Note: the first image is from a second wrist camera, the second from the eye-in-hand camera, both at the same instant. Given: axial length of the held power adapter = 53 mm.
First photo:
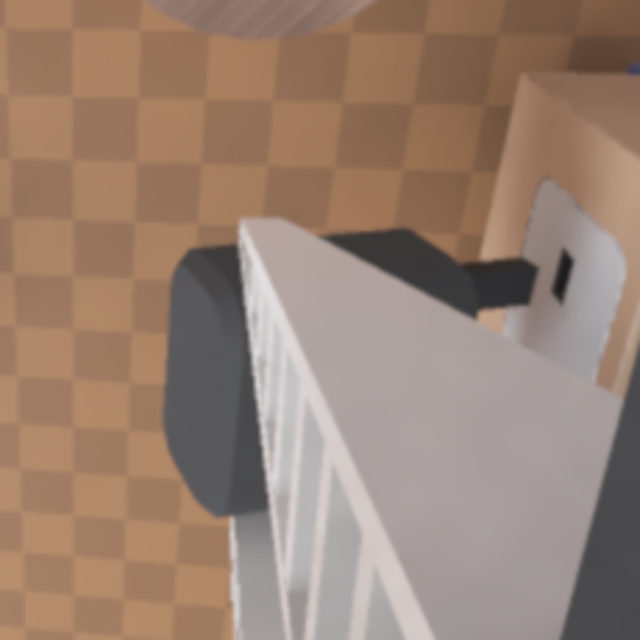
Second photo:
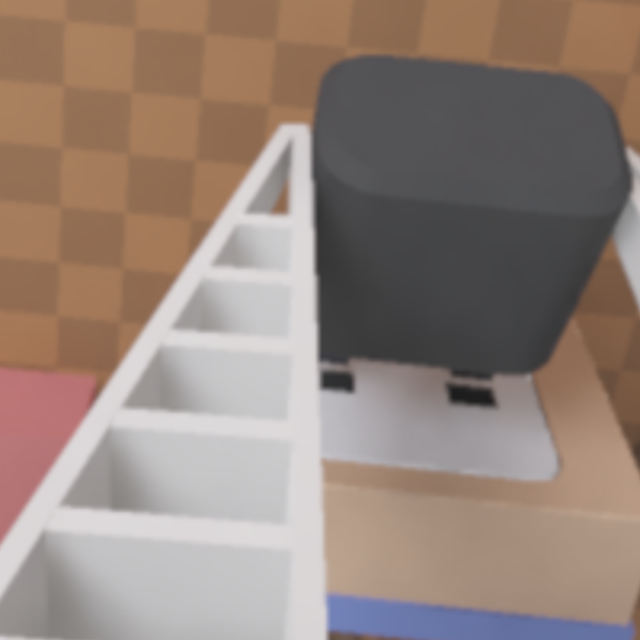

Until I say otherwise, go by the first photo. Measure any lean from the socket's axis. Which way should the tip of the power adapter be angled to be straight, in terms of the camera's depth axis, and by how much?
Toward the camera, 18°
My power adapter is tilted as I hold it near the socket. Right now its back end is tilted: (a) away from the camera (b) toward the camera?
b
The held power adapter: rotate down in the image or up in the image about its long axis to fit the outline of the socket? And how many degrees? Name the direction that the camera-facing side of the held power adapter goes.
0 degrees
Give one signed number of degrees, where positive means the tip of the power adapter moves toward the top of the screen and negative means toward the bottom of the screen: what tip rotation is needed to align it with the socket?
-9
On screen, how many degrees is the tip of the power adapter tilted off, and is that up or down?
9°, up
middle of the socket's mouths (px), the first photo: [545, 341]
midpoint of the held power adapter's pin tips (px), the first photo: [512, 344]
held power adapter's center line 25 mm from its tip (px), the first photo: [366, 363]
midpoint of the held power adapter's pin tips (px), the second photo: [398, 362]
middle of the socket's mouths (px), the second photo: [400, 387]
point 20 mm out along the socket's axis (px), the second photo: [422, 279]
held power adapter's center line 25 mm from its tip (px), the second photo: [429, 262]
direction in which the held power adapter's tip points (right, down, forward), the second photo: [-0.06, 0.72, 0.69]
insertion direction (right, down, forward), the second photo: [-0.09, 0.91, 0.40]
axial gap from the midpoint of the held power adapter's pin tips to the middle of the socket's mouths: 4 mm
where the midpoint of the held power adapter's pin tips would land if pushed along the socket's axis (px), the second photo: [393, 385]
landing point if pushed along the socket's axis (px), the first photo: [542, 346]
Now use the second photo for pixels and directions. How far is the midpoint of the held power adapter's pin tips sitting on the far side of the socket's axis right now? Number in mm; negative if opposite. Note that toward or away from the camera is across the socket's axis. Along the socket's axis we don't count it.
0
